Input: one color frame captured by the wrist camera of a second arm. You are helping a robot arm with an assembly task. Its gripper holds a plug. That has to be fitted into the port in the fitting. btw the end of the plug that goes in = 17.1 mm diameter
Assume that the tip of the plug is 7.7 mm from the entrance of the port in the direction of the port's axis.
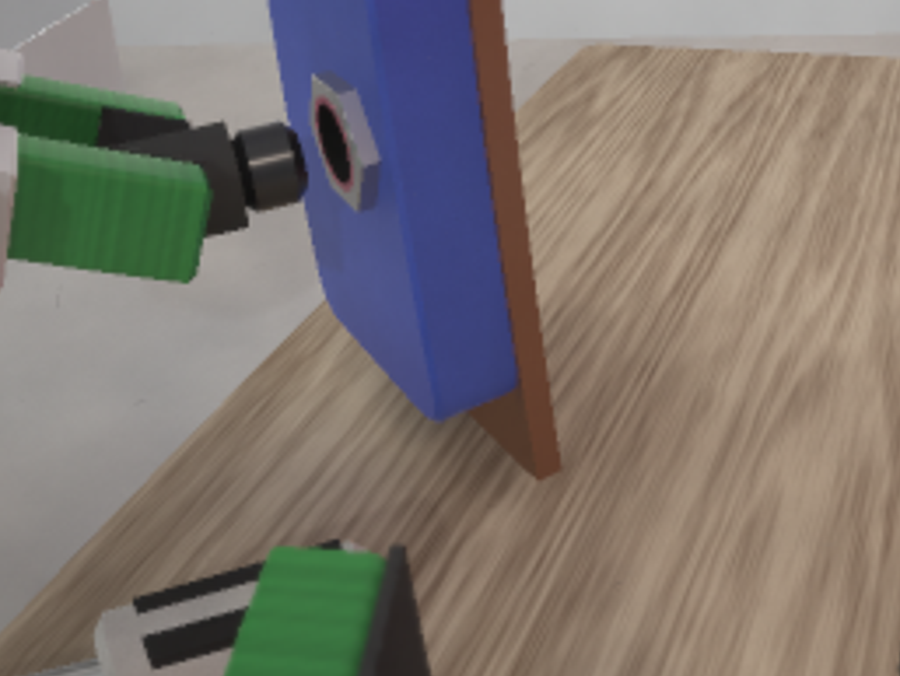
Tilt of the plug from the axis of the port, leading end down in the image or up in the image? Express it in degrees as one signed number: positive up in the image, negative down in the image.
-4

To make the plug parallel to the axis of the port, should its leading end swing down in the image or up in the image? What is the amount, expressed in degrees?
4° up

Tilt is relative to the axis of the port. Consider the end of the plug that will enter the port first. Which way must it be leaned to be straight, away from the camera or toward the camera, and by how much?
Away from the camera, 7°

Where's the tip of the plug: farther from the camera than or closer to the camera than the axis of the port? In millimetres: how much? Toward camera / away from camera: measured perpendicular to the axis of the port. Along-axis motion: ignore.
Unclear from this view: somewhere between 5.0 mm closer and 7.0 mm farther. I'd look again from closer, or from another side.
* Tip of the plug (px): (300, 159)
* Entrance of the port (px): (333, 144)
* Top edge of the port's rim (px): (321, 103)
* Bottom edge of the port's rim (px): (345, 184)
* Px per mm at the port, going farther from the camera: 1.3
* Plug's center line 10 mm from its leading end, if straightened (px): (255, 173)
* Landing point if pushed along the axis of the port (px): (334, 149)
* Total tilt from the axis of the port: 8°
